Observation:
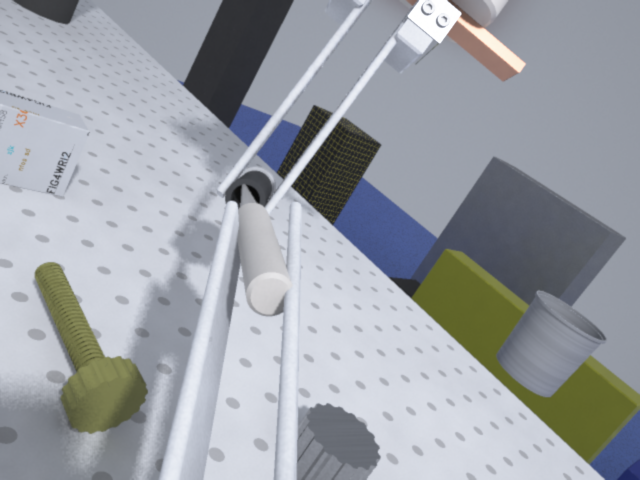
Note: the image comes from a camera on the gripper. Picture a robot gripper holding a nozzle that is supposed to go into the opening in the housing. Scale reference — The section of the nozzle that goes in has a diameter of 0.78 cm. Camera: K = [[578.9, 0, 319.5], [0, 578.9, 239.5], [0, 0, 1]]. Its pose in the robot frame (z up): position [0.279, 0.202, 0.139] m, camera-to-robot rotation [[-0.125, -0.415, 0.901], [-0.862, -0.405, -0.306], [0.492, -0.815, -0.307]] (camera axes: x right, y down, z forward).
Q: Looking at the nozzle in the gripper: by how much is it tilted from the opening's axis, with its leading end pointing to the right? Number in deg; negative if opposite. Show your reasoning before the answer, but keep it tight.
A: Leading end at (243, 186)
50 mm back along its center line: (253, 227)
If it were straight, that would be at (226, 203)
The difference has a component of 26.6 px to the right
At about 3.27 px/mm, that's 26.6 / 3.27 = 8.1 mm
Its rear end leans asin(8.1 / 50) = 9° that way, so its leading end points to the left
So: -9

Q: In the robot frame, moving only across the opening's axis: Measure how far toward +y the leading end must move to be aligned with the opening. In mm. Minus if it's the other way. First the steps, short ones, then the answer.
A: Move to the right ≈ 0.1 mm, along [-0.10, -0.87, 0.49]
Move toward the bottom of the picture ≈ 5.5 mm, along [-0.23, -0.46, -0.86]
y: 0.1 × -0.87 + 5.5 × -0.46 = -2.6 mm
So: -2.6

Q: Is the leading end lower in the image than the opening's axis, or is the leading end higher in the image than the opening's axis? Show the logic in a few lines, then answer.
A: Leading end at (243, 186), opening at (245, 199)
Gap along the axis ≈ 2.8 mm
Pushed straight in, it lands at (244, 185)
Its miss has a component of 13.8 px toward the top of the picture
Scale that way ≈ 2.53 px/mm
Offset = 13.8 / 2.53 = 5.5 mm
So: higher

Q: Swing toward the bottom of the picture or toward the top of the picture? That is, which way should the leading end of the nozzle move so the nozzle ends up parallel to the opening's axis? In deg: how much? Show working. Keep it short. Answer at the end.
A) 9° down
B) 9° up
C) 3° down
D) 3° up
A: Leading end at (243, 186)
50 mm back along its center line: (253, 227)
If it were straight, that would be at (226, 203)
The difference has a component of 24.6 px toward the bottom of the picture
At about 3.23 px/mm, that's 24.6 / 3.23 = 7.6 mm
Its rear end leans asin(7.6 / 50) = 9° that way, so its leading end points toward the top of the picture
So: A

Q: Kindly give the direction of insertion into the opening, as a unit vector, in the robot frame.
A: [0.97, -0.20, -0.15]

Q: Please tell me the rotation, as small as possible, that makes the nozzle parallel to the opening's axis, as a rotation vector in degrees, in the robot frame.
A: [-1, 3, -12]
